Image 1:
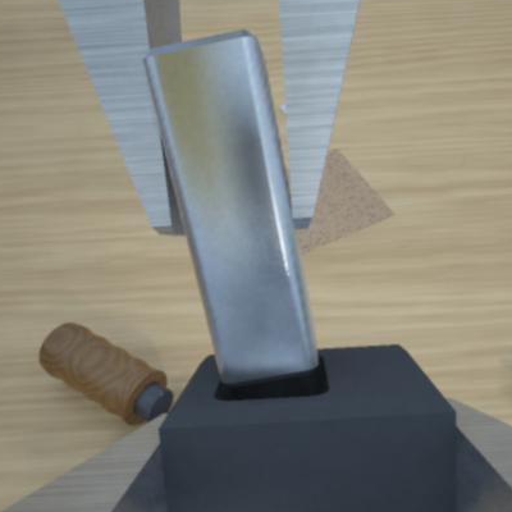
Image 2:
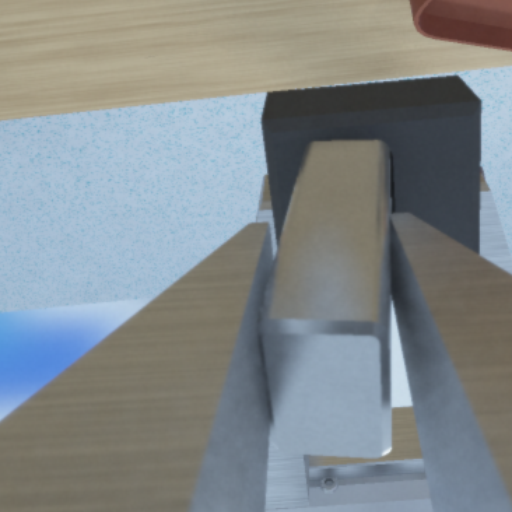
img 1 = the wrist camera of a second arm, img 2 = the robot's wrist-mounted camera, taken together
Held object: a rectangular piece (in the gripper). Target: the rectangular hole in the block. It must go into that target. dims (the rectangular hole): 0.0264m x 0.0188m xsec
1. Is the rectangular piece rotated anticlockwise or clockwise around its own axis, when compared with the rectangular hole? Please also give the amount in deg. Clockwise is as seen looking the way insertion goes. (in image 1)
1° clockwise
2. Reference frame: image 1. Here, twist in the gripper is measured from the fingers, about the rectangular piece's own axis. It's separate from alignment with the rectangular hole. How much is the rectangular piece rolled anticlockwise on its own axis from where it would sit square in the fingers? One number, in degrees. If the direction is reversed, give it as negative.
0
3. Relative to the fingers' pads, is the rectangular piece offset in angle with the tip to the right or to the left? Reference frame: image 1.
right
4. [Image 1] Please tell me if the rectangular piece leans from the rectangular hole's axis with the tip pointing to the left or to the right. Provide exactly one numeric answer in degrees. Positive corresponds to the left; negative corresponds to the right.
-8
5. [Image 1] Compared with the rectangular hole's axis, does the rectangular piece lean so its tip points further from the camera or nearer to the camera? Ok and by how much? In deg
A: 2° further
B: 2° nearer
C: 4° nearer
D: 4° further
D
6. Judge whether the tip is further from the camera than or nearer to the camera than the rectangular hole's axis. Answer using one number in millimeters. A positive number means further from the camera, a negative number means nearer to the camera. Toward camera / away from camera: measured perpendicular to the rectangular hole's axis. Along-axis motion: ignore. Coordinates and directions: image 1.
4
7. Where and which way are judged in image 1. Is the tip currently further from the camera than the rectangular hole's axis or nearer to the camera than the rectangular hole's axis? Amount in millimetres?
4 mm further
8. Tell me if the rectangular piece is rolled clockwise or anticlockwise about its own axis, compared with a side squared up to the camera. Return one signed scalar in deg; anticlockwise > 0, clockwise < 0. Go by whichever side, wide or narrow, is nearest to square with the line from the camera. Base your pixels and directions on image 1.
-7
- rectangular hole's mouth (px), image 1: (273, 374)
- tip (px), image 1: (273, 358)
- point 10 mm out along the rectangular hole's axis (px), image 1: (270, 320)
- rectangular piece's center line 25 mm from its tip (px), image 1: (245, 224)
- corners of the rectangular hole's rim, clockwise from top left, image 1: (230, 358), (322, 353), (330, 395), (210, 402)
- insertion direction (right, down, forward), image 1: [0.05, 0.98, 0.21]
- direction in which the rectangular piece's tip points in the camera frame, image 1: [0.18, 0.94, 0.29]
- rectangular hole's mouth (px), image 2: (350, 204)
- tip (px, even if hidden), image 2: (349, 191)
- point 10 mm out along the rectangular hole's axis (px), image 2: (353, 228)
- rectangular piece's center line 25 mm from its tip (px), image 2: (340, 267)
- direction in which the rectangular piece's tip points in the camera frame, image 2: [0.11, -0.45, 0.89]
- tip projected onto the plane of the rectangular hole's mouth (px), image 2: (348, 187)
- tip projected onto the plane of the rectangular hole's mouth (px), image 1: (274, 368)
